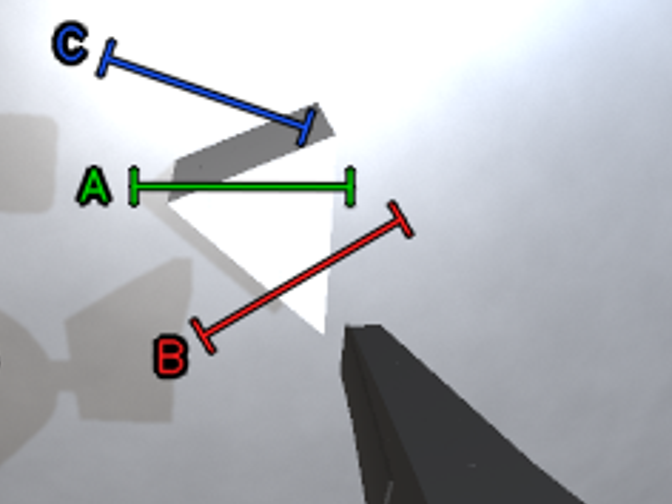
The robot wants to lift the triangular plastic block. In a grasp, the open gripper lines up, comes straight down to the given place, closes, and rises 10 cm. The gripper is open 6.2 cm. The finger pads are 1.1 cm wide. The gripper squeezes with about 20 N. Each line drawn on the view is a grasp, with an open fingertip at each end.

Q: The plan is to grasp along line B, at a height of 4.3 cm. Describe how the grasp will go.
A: The fingers miss it, and close on air.
